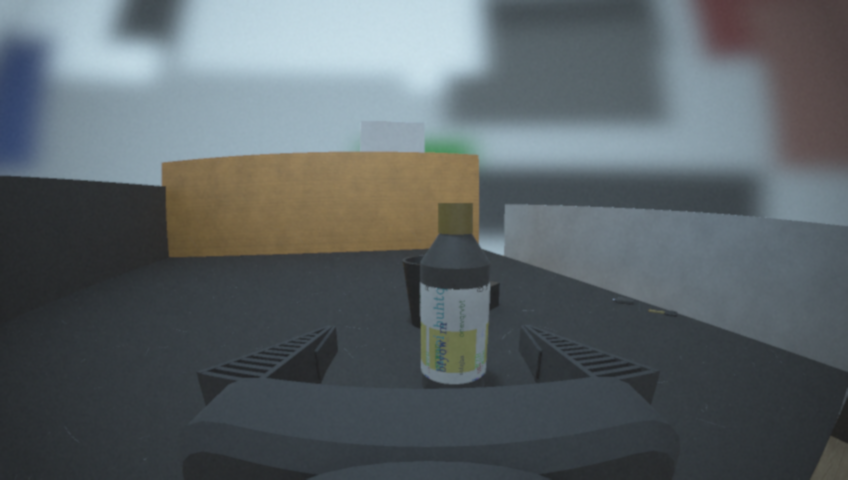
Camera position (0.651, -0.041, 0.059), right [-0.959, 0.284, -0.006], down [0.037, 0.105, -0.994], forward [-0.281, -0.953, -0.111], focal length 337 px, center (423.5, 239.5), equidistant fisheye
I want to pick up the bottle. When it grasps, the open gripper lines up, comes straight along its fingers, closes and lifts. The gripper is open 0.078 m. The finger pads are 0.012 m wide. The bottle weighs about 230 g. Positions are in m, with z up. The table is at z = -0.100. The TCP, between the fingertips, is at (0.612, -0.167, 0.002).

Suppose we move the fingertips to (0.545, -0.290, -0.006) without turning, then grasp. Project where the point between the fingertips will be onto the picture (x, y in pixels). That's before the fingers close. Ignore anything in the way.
(461, 282)

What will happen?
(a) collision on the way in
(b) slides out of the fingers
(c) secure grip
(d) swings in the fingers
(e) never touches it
c
